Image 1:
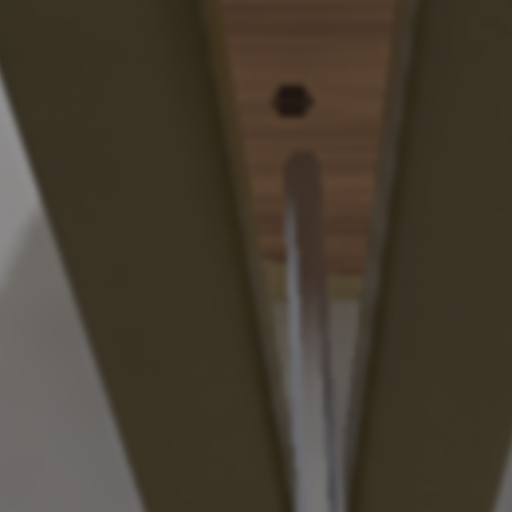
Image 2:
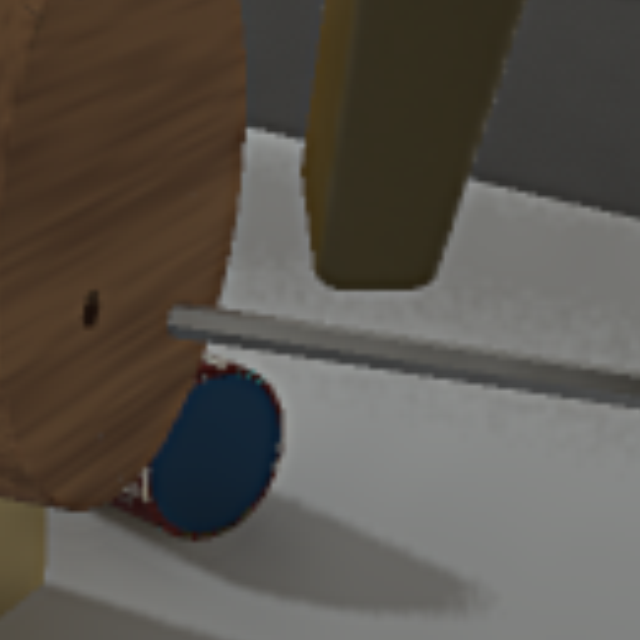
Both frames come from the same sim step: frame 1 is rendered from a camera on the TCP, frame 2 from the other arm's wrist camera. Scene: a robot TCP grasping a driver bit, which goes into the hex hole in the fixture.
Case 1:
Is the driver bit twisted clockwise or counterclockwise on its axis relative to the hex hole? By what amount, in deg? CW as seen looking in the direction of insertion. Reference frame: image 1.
Hard to tell from this view: probably between 4° clockwise and 27° counterclockwise. I'd look again from closer, or from another side.
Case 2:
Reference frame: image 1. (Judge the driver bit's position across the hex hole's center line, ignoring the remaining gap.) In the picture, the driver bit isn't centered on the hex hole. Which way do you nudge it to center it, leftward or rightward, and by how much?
Leftward, 0.8 mm
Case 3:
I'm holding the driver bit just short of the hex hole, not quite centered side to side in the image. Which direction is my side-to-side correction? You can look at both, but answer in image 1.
Leftward.
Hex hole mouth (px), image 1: (291, 101)
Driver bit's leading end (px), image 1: (302, 162)
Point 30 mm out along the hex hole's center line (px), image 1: (294, 366)
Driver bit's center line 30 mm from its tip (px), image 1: (314, 437)
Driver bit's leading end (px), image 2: (172, 319)
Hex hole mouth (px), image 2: (91, 309)
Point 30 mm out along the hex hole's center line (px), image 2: (422, 361)
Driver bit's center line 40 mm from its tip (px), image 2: (636, 389)
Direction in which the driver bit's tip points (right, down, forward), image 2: [-0.90, -0.18, 0.40]
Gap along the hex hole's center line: 7.3 mm
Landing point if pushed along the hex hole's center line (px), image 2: (95, 307)
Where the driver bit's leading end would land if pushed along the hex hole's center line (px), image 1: (301, 101)
